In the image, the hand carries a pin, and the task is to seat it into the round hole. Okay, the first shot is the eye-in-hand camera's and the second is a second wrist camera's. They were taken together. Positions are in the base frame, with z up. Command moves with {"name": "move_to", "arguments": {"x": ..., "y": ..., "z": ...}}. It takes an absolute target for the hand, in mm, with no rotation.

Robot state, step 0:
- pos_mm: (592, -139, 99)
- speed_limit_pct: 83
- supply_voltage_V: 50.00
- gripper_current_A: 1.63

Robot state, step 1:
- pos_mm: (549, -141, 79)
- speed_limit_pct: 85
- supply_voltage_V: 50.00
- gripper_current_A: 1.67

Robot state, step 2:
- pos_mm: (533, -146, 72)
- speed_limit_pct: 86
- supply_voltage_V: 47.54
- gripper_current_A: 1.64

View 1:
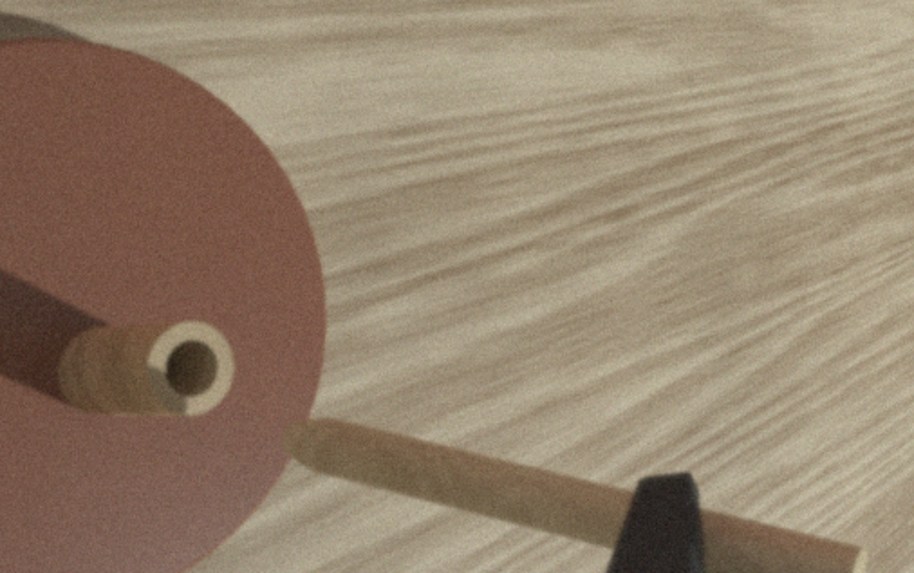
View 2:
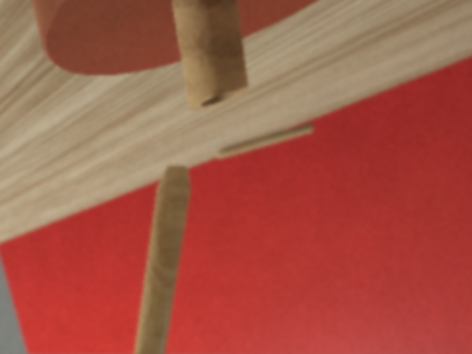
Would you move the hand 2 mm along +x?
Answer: {"name": "move_to", "arguments": {"x": 535, "y": -146, "z": 72}}
